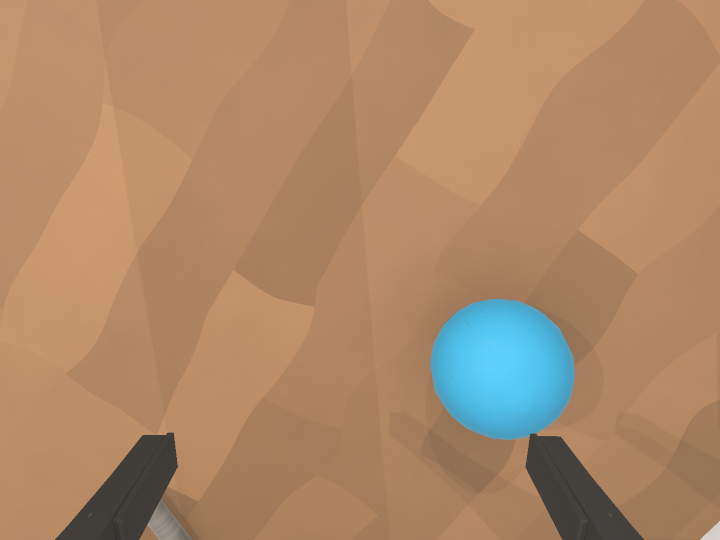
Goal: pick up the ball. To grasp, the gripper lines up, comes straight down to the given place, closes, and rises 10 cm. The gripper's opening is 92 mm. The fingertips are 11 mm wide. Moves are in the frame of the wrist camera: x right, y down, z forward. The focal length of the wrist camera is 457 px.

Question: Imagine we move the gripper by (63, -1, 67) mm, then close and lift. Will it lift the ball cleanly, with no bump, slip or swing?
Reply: Yes.

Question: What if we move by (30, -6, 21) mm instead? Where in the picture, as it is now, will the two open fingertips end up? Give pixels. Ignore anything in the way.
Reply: (301, 403) and (598, 404)

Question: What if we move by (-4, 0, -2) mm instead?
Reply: (157, 452) and (515, 453)

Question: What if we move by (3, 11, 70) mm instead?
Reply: (252, 408) and (473, 409)

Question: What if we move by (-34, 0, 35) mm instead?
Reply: (118, 408) and (390, 409)

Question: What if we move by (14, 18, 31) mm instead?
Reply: (255, 468) and (534, 468)
